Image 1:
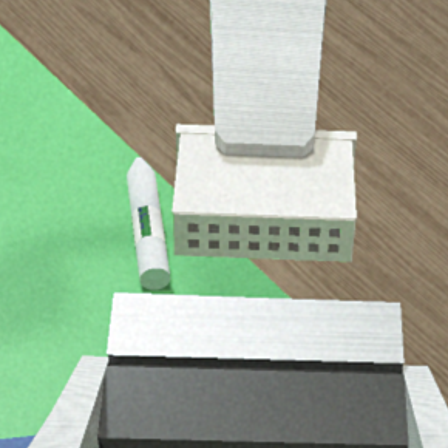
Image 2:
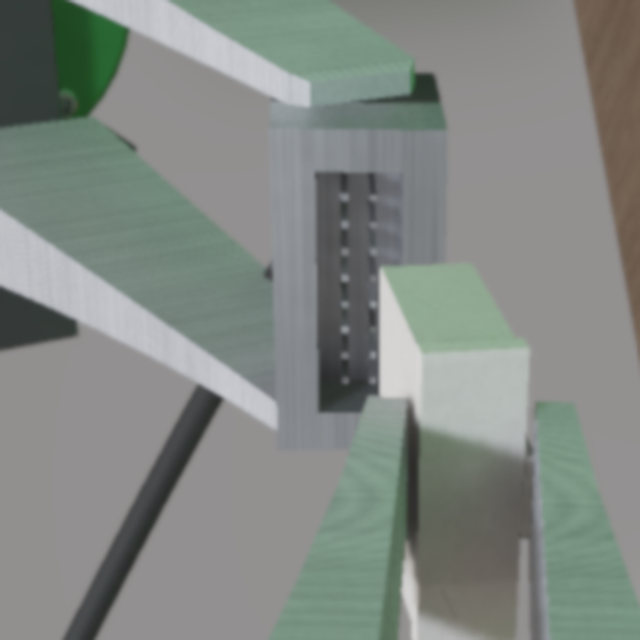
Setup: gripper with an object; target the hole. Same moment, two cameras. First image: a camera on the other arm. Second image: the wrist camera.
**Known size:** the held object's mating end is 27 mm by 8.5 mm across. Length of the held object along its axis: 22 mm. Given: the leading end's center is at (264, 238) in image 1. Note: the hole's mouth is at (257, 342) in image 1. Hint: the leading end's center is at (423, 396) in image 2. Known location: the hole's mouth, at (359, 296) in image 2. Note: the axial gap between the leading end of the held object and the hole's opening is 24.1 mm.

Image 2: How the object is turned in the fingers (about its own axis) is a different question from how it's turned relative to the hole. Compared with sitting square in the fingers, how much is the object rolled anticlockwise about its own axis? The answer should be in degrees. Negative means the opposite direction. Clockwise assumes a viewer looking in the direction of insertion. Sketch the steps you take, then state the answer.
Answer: Across its leading end, its midline runs from (379, 399) to (467, 394)
Square in the fingers, that would run from (379, 399) to (467, 394)
So it's rolled about 0°
So: 0
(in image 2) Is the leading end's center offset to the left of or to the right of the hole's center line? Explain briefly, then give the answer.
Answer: Leading end at (423, 396), hole at (359, 296)
Gap along the axis ≈ 24.1 mm
Pushed straight in, it lands at (411, 301)
Its miss has a component of 50.9 px to the right
Scale that way ≈ 9.4 px/mm
Offset = 50.9 / 9.4 = 5.4 mm
So: Right
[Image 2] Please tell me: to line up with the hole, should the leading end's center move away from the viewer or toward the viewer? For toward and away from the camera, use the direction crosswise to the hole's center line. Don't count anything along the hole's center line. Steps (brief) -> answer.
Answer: Image 2: leading end at (423, 396), hole at (359, 296)
Image 1: leading end at (264, 238), hole at (257, 342)
Let g be the gap along the axis, d the offset away from image 2's camera, and s the offset to the right in image 2
s ≈ 5.4 mm
In image 2 it looks 9.9 mm out along the axis: 0.37 g + 0.93 d - 0.03 s = 9.9
In image 1 it looks 15.5 mm out along the axis: 0.78 g - 0.06 d - 0.62 s = 15.5
Solving: g = 24.3 mm, d = 1.2 mm
So: Toward
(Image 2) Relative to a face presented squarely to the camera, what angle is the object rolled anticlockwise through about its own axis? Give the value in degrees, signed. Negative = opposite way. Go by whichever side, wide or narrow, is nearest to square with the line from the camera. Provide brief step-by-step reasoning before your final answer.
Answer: Across its leading end, its midline runs from (379, 399) to (467, 394)
Square to the camera, that would run from (382, 414) to (464, 379)
So it's rolled about 22° clockwise
So: -22
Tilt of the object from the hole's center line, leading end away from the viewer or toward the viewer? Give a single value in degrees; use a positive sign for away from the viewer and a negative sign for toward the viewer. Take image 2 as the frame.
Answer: -1
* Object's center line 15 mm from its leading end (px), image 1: (265, 177)
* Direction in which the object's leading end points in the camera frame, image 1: [0.03, 0.72, -0.69]
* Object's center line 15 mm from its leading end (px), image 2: (454, 467)
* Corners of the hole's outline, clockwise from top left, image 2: (314, 171), (403, 172), (401, 412), (318, 413)
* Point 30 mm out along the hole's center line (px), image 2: (367, 418)
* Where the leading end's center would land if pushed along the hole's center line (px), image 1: (260, 366)
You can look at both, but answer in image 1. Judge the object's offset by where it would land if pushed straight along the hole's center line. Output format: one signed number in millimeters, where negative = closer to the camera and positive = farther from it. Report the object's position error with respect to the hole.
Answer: 5.5
